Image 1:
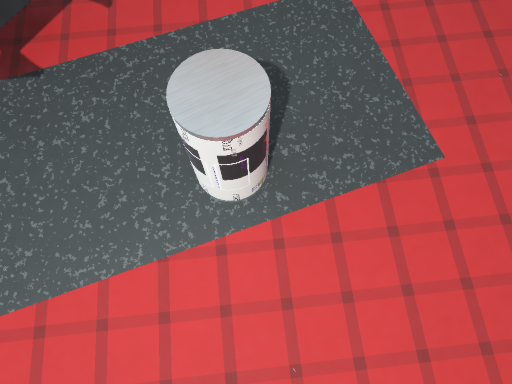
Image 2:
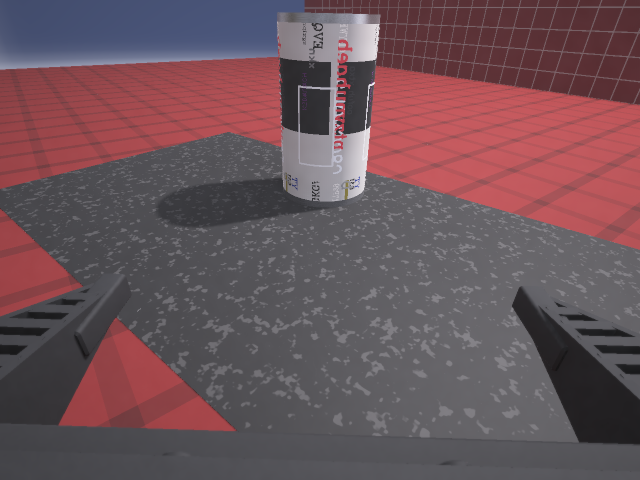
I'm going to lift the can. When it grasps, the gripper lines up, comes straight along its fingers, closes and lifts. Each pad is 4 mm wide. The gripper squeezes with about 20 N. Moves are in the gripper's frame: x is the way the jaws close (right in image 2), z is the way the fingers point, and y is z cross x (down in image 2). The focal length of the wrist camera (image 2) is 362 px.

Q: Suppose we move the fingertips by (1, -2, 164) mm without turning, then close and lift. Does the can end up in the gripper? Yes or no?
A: No

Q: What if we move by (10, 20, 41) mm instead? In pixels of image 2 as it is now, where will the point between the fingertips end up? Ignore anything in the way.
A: (348, 263)

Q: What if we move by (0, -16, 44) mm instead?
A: (324, 169)

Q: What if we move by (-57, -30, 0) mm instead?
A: (57, 172)
